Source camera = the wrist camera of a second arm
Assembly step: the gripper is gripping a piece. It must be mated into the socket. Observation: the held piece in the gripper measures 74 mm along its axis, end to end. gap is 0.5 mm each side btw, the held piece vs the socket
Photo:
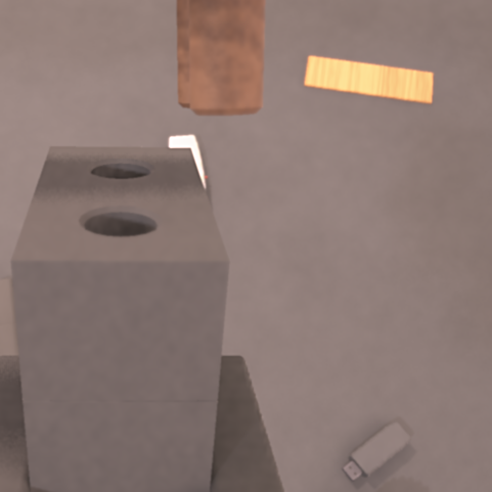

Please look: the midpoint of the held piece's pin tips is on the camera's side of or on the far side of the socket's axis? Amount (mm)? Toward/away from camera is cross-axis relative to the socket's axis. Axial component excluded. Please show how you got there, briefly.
Leading end at (214,110), socket at (120,191)
Gap along the axis ≈ 10.2 mm
Pushed straight in, it lands at (208,201)
Its miss has a component of 7.2 px towards the camera
Scale that way ≈ 2.94 px/mm
Offset = 7.2 / 2.94 = 2.4 mm
So: camera's side, 2.4 mm
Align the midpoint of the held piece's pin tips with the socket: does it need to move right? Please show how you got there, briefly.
Leading end at (214,110), socket at (120,191)
Gap along the axis ≈ 10.2 mm
Pushed straight in, it lands at (208,201)
Its miss has a component of 88.3 px right
Scale that way ≈ 8.68 px/mm
Offset = 88.3 / 8.68 = 10.2 mm
So: no
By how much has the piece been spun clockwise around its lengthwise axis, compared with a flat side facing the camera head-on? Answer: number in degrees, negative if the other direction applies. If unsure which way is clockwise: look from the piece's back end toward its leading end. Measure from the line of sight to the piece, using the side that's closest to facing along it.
-7
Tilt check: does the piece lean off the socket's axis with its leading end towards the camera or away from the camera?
towards
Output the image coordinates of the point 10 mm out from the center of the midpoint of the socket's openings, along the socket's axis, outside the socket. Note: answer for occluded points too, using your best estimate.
(120,104)
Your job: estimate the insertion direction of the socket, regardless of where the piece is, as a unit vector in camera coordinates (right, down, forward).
[-0.01, 0.88, 0.48]
